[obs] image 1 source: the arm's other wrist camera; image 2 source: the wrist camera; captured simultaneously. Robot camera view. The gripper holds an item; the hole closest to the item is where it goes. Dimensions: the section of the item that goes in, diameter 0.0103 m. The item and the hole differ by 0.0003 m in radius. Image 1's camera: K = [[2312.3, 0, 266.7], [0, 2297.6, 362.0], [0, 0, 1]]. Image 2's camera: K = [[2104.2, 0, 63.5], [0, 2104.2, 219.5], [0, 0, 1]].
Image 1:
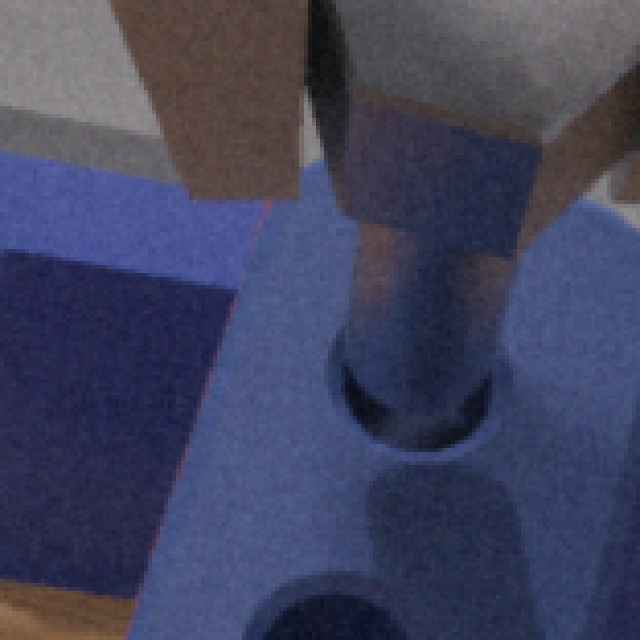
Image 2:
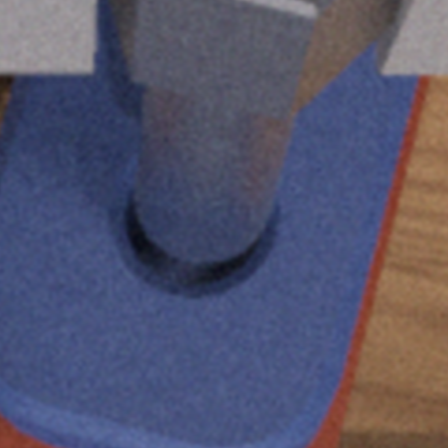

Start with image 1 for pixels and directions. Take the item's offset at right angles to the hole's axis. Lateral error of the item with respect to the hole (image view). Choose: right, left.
Left
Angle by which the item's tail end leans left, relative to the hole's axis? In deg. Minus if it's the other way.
+2
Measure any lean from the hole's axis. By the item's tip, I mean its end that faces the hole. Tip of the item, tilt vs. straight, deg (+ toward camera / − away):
-7°
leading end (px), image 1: (419, 343)
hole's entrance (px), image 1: (419, 376)
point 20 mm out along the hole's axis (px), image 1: (458, 245)
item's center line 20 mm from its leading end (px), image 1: (439, 236)
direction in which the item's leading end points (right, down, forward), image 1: [0.00, 0.32, 0.95]
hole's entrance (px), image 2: (193, 213)
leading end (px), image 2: (202, 198)
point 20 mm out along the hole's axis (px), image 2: (192, 152)
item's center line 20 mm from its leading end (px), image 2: (221, 100)
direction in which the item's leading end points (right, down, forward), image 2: [0.00, 0.32, 0.95]
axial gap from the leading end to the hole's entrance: 5.4 mm
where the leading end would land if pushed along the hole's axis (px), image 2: (202, 214)
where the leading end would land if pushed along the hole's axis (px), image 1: (409, 375)
